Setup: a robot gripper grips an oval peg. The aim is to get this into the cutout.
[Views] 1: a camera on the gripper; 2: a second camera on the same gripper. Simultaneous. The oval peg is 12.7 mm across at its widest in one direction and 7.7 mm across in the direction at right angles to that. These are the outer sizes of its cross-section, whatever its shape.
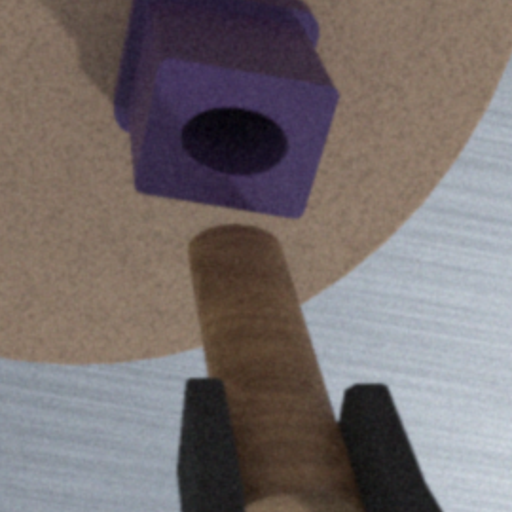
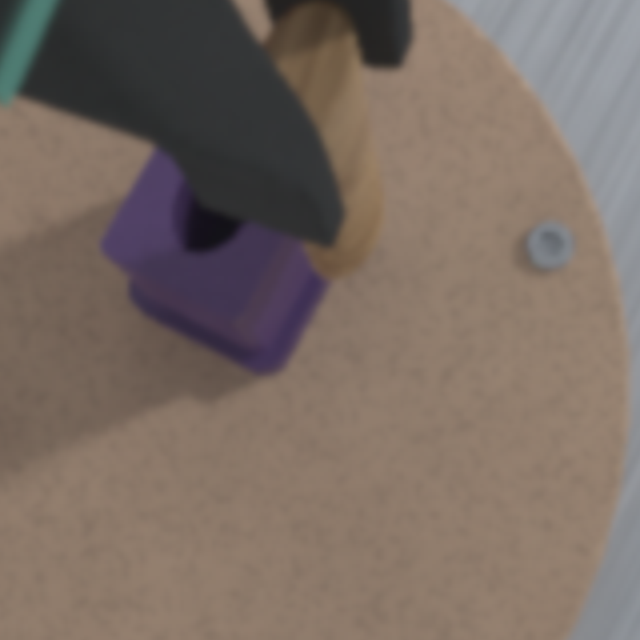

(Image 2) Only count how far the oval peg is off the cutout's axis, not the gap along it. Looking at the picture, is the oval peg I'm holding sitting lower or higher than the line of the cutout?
lower

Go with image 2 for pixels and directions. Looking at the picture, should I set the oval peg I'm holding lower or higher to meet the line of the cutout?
higher

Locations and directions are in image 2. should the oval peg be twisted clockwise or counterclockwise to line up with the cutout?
clockwise

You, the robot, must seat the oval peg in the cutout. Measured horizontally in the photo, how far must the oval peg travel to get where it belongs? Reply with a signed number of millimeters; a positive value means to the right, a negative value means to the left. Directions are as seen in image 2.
-14 mm
